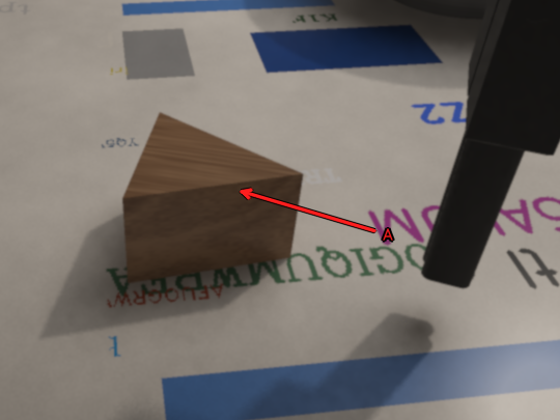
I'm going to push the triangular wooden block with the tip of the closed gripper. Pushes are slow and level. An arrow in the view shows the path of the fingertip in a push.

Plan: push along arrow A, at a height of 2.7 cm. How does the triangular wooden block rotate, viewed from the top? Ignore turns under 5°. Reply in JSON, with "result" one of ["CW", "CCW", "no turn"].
{"result": "CCW"}
